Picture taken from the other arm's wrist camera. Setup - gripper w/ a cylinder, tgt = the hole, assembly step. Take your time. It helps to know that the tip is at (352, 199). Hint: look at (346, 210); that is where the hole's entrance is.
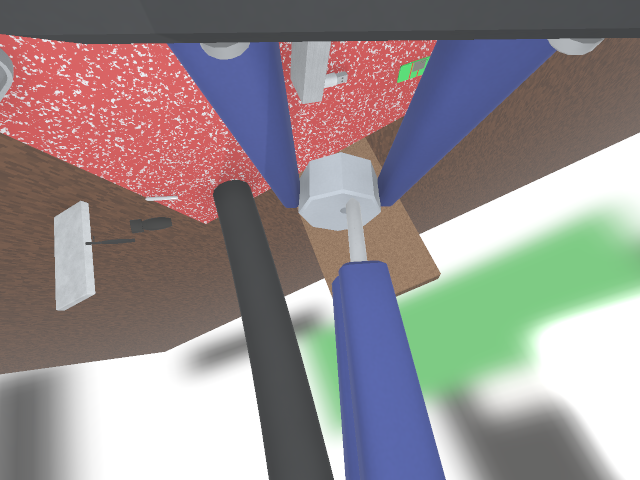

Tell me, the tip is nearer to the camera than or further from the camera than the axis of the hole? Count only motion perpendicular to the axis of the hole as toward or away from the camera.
Nearer
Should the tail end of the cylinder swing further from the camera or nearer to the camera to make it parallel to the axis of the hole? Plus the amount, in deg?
13° further
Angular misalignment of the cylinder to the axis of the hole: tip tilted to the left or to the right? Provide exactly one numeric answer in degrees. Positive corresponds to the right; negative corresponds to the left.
-1
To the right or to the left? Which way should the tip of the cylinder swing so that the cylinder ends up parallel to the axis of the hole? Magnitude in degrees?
1° right
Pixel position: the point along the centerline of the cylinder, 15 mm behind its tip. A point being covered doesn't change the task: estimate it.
(356, 235)
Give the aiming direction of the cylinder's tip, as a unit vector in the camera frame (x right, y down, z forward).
[-0.01, -0.80, 0.60]
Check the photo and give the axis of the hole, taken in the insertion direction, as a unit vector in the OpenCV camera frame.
[-0.02, -0.92, 0.39]
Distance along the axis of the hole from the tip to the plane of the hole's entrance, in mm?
1.2 mm
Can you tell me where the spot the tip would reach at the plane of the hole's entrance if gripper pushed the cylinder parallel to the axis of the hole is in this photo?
(351, 196)
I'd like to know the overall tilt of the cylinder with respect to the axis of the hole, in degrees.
13
